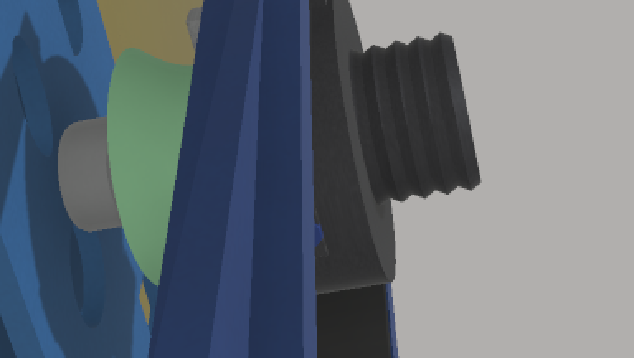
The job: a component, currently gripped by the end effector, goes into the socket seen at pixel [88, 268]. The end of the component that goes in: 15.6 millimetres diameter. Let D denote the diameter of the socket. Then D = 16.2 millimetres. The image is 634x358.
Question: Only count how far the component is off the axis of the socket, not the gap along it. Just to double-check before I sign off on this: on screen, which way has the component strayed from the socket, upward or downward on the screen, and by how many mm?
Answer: Upward, 13 mm

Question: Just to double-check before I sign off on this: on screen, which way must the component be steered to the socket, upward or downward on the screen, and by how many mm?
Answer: Downward, 13 mm

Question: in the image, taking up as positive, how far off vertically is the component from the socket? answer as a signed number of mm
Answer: +13 mm

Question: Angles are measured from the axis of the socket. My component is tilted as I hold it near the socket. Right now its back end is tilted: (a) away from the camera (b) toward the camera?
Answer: b

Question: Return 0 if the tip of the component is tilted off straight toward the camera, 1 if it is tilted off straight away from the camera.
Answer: 1
